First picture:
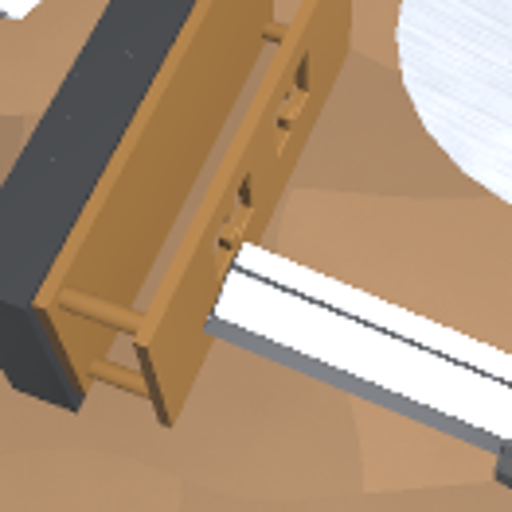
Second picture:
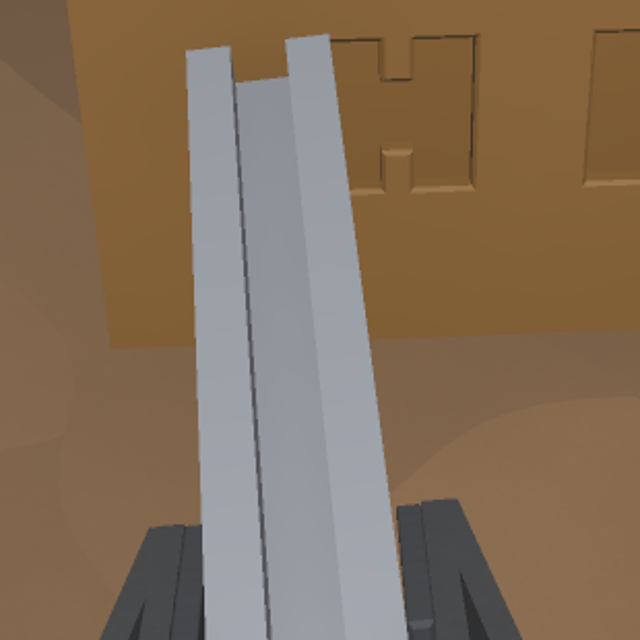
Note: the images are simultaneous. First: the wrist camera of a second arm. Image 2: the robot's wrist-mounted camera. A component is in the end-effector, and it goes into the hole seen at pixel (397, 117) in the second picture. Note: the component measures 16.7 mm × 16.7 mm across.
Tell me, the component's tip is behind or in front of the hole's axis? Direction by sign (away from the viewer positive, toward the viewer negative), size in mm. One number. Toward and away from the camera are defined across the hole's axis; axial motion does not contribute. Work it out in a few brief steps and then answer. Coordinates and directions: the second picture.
The second picture: leading end at [266, 102], hole at [397, 117]
The first picture: leading end at [222, 287], hole at [234, 225]
Let g be the gap along the axis, d the offset away from the second picture's camera, and s the offset to the right in the second picture
s ≈ -16.0 mm
In the second picture it looks -4.6 mm out along the axis: 0.37 g + 0.93 d + 0.1 s = -4.6
In the first picture it looks 2.3 mm out along the axis: 0.98 g + 0.2 d + 0.08 s = 2.3
Solving: g = 4.7 mm, d = -5.1 mm
So: -5.1
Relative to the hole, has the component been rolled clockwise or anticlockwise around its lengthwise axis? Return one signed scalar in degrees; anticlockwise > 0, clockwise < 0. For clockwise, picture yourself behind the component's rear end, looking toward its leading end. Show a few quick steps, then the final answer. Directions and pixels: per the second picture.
Across its leading end, its midline runs from [197, 110] to [334, 94]
Matched to the hole, that would run from [196, 106] to [335, 98]
So it's rolled about 4° anticlockwise
So: 4
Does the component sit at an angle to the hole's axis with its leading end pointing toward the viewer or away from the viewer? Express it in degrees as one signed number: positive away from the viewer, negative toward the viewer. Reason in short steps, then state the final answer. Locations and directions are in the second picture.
If it were straight, the component would be seen about 21° from end-on
It's seen about 36° from end-on
Its rear end leans 36 - 21 = 15° away from the viewer, so its leading end points toward the viewer
So: -15
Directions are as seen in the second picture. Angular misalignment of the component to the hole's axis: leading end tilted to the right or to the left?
left
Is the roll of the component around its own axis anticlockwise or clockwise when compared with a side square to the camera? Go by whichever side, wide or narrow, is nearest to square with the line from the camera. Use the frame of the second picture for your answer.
anticlockwise
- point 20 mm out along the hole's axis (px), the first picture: [319, 255]
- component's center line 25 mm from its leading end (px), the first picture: [332, 333]
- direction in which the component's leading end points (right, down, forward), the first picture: [-0.91, -0.40, -0.09]
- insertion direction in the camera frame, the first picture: [-0.93, -0.33, 0.17]
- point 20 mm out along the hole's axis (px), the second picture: [408, 183]
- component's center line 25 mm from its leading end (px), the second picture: [277, 239]
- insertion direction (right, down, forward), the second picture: [-0.03, -0.59, 0.80]
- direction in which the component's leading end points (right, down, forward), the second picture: [-0.08, -0.78, 0.62]
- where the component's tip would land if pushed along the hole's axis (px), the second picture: [266, 88]
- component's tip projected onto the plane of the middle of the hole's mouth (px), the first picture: [202, 279]
